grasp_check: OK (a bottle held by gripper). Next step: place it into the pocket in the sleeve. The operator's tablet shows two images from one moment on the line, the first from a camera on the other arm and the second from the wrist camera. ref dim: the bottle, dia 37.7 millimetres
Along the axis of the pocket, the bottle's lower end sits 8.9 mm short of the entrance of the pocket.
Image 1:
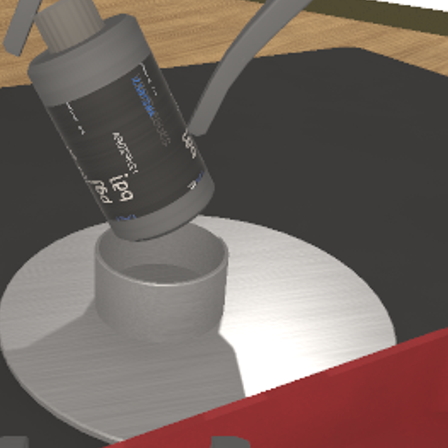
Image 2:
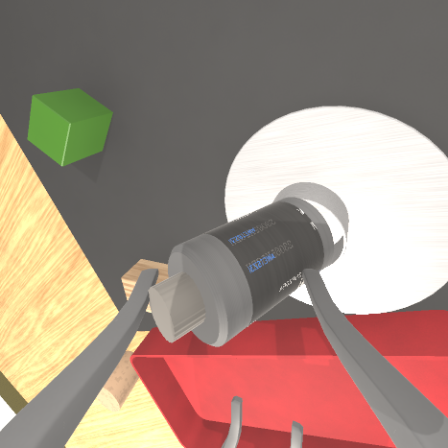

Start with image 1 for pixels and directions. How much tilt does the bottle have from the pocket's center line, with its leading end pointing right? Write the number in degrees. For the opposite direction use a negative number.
27

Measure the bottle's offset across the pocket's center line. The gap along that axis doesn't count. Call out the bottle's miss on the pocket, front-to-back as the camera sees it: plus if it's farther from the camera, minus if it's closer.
+8.8 mm

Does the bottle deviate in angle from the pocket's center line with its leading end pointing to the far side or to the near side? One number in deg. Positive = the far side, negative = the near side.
-1

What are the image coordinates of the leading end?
(165, 211)

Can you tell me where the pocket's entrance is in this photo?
(161, 247)

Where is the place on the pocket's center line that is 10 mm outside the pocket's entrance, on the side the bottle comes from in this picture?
(162, 221)

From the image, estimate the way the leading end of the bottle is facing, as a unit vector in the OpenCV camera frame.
[0.44, 0.83, 0.34]

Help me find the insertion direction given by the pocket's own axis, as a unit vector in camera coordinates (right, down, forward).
[-0.01, 0.90, 0.43]

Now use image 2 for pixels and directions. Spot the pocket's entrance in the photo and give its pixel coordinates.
(301, 236)

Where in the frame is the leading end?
(302, 232)

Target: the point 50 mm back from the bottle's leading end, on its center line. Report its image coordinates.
(223, 278)

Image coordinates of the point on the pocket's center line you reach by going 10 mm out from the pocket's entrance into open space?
(298, 247)

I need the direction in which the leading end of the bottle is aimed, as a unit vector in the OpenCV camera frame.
[0.77, -0.21, 0.61]

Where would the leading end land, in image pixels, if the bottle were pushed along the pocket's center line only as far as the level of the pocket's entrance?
(305, 223)

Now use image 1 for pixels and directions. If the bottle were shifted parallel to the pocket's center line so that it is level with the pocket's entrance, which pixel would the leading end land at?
(164, 234)

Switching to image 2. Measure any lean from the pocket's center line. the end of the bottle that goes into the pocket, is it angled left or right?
right
